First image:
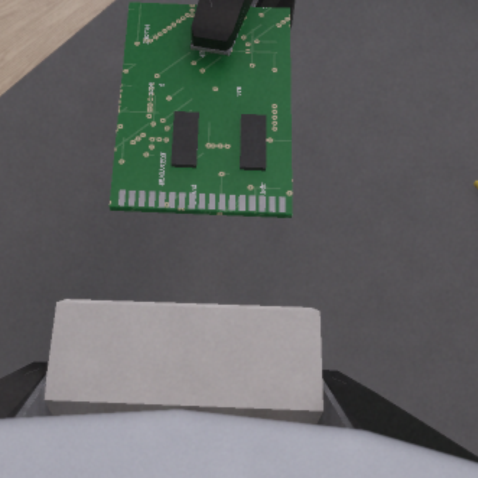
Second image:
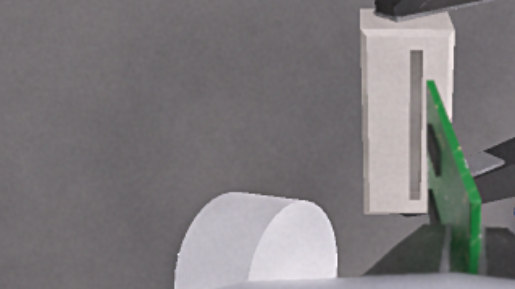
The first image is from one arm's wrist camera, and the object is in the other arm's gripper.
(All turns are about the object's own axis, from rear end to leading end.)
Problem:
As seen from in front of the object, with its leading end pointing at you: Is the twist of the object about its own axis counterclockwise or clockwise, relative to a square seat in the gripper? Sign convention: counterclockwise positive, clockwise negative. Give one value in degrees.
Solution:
-1
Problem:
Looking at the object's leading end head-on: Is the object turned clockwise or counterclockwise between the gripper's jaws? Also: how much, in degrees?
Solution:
clockwise, 1°
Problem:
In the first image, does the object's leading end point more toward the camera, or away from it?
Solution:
toward
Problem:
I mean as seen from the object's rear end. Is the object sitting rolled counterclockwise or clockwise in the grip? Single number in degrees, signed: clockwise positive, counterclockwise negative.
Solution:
-1
